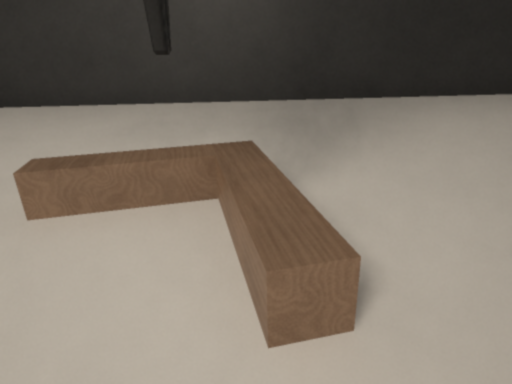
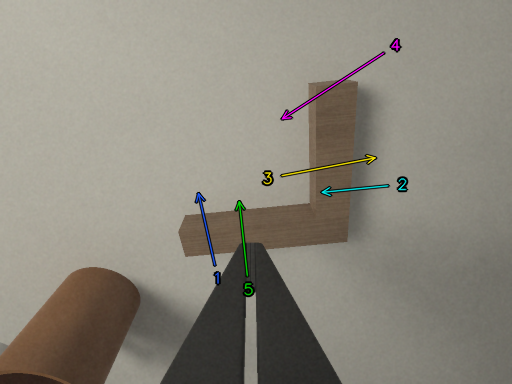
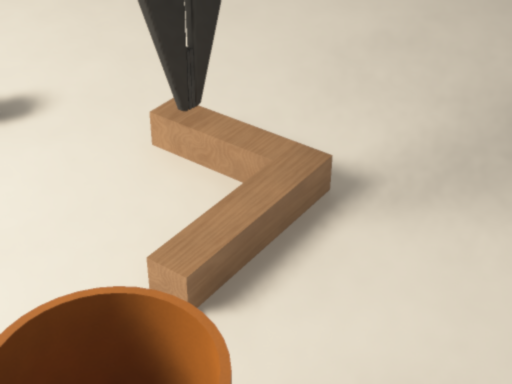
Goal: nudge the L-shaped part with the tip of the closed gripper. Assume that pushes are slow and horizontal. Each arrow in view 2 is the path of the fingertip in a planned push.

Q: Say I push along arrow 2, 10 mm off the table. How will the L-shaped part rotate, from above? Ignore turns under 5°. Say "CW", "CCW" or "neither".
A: neither
